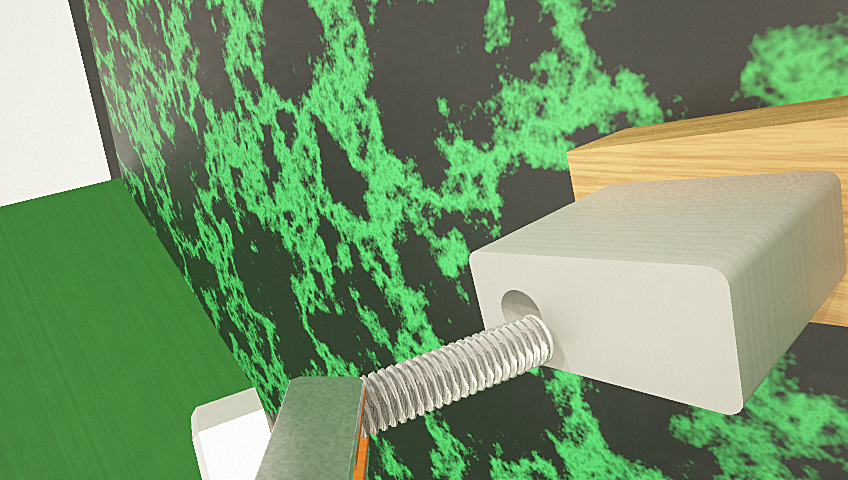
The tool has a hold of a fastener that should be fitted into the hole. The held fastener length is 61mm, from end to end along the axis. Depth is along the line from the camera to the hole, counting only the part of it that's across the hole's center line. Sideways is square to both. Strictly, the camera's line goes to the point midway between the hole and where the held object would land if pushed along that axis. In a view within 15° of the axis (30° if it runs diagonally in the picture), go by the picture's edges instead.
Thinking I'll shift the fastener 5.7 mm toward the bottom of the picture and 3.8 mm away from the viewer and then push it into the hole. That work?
Not yet. That move goes the wrong way. Swing the fastener's back end 11° toward the bottom of the picture and 9° toward the viewer, pivoting on its leading end. Move the fastener 5.7 mm toward the top of the picture and 3.8 mm away from the viewer. Then slide it straight in.
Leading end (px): (538, 338)
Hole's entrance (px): (521, 314)
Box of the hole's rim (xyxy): [501, 289, 542, 337]
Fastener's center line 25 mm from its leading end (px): (423, 383)
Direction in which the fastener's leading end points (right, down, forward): [0.89, -0.24, 0.40]
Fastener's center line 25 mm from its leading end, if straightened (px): (444, 404)
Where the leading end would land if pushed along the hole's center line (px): (548, 331)
